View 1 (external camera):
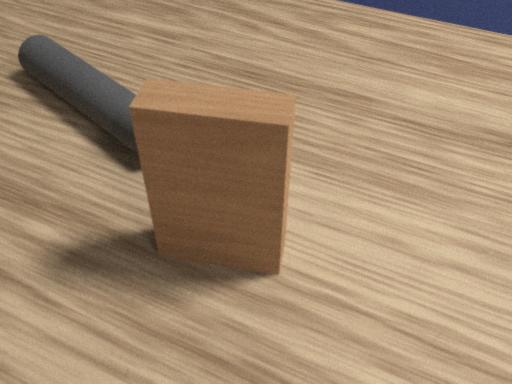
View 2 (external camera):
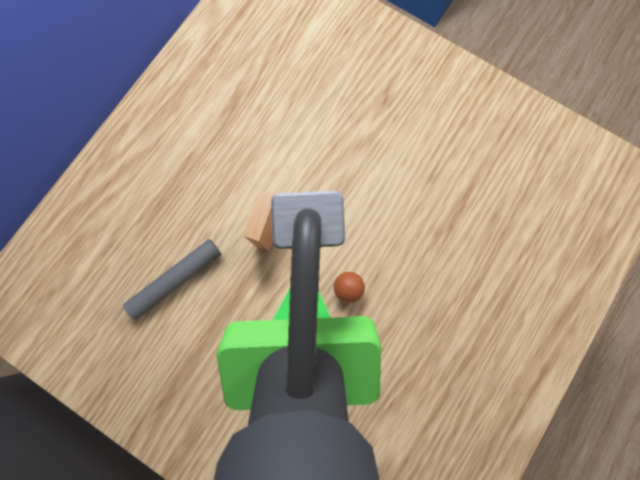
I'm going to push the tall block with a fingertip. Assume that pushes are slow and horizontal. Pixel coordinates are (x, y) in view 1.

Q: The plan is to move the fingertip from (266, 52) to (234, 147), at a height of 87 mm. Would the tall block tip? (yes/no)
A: yes
